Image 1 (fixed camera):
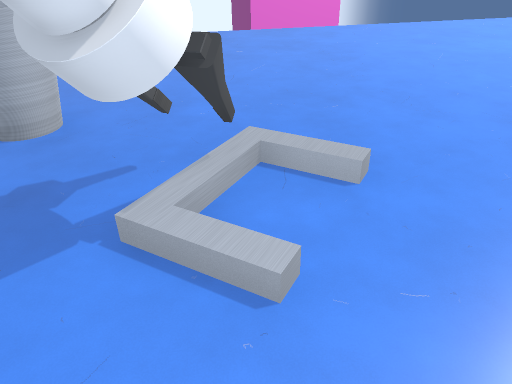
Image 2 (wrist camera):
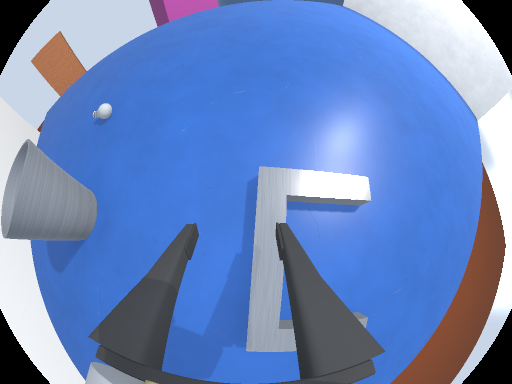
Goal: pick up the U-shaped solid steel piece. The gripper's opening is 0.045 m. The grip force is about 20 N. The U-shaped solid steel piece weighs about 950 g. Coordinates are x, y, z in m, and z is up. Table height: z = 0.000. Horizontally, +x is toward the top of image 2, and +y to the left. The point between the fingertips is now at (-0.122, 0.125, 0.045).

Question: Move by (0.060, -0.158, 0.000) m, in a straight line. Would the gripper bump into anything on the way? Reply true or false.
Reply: false
